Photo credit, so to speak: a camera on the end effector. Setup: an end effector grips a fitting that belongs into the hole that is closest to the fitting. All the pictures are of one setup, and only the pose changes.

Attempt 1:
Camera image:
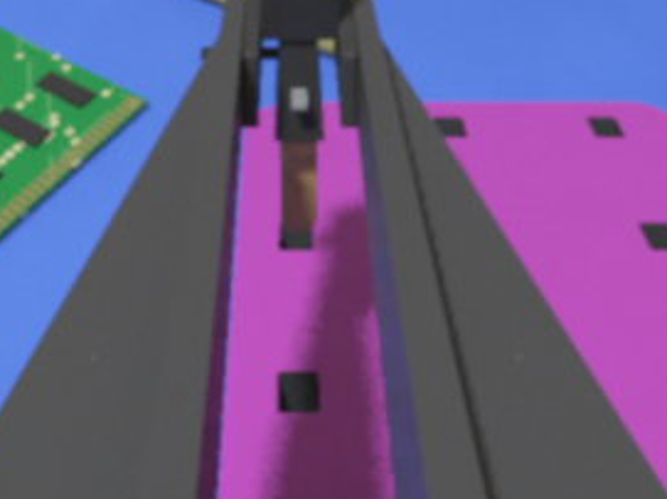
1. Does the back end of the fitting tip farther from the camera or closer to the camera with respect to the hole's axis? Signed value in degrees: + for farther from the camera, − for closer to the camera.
0

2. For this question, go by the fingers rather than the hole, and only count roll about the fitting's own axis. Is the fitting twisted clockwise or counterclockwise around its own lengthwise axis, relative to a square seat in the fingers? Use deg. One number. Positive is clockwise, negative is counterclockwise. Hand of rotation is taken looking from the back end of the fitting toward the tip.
0

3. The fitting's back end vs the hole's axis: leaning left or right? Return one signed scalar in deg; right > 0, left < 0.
0

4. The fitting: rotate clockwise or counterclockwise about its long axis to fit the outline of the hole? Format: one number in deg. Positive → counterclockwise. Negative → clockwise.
0

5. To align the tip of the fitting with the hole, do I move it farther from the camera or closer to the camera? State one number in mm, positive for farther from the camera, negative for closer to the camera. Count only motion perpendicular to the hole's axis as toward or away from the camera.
0.0

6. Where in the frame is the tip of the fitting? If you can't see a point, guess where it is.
[298, 218]

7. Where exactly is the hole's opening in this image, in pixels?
[298, 391]

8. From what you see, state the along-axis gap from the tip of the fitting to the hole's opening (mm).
25.6 mm

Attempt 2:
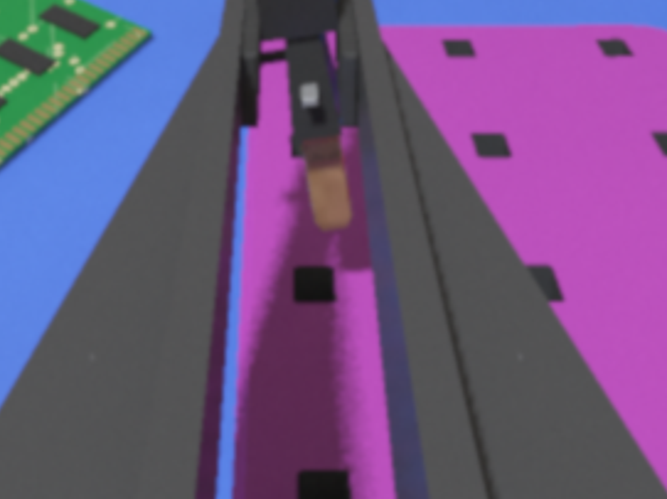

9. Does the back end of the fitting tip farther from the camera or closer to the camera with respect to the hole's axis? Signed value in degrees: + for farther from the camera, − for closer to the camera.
2

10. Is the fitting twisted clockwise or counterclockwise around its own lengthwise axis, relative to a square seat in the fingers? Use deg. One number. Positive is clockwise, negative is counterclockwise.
0

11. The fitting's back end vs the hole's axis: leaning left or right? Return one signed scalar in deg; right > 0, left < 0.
-9

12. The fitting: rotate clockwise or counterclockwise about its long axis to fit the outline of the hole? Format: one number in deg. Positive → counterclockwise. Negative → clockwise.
1

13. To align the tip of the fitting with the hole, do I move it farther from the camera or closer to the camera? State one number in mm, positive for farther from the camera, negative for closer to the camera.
2.0

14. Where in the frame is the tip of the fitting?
[334, 218]

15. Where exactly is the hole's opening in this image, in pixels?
[314, 284]

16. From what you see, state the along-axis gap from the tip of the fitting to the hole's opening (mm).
11.1 mm

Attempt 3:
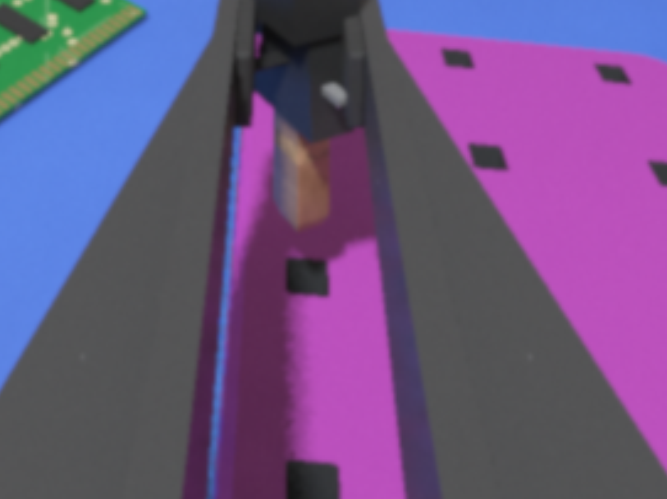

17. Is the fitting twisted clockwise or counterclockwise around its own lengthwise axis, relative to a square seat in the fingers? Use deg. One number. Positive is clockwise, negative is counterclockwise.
-29

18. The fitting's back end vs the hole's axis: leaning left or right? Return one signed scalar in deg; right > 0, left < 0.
-6

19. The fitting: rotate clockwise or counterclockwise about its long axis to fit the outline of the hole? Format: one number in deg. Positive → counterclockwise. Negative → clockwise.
-29

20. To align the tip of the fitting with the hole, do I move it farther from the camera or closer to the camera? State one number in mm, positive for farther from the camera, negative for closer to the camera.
0.3

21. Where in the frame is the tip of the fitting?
[300, 218]

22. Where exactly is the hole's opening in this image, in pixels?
[307, 276]

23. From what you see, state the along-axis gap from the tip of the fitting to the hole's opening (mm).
8.4 mm

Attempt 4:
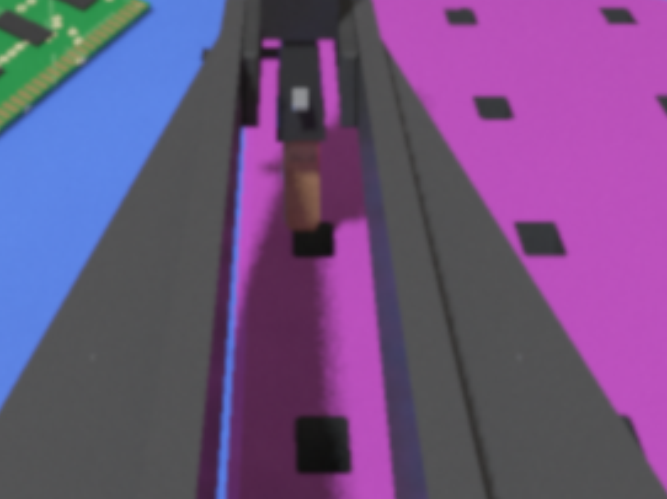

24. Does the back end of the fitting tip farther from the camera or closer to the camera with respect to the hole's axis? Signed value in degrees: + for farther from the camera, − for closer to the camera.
0

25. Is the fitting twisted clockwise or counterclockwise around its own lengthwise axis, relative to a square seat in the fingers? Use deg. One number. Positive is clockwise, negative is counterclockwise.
0

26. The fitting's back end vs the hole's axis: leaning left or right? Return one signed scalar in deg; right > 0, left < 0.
-1

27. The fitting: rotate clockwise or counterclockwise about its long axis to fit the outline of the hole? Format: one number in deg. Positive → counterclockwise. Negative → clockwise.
0

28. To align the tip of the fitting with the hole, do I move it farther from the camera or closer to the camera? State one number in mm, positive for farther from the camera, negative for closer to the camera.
0.2

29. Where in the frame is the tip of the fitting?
[301, 218]

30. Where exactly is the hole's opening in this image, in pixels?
[313, 239]

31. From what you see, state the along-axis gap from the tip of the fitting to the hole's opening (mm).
3.1 mm

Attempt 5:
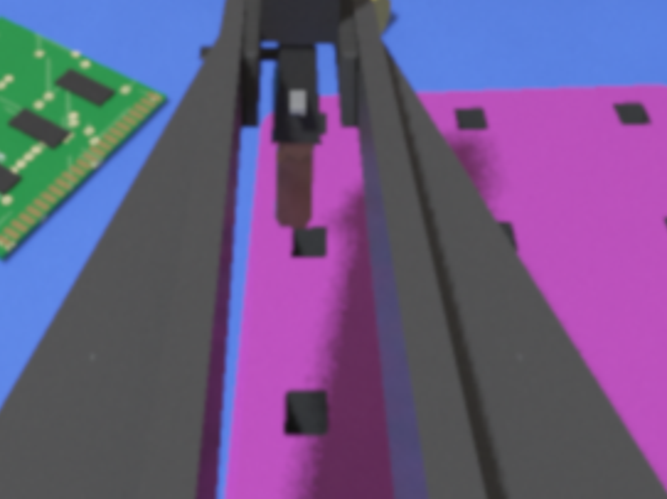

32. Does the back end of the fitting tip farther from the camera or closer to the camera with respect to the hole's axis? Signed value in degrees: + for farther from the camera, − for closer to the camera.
0

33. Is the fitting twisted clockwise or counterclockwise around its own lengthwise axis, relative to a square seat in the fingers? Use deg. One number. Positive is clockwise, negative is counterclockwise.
0

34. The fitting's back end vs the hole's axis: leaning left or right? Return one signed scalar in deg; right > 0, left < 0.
4

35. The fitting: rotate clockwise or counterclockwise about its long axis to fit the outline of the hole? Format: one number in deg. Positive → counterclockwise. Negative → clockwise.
-2

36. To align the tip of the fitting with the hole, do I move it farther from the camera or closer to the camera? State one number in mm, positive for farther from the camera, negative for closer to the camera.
-6.1

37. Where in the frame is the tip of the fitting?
[292, 216]

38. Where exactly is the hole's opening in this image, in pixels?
[306, 412]

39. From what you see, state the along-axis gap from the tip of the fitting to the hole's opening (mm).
24.8 mm
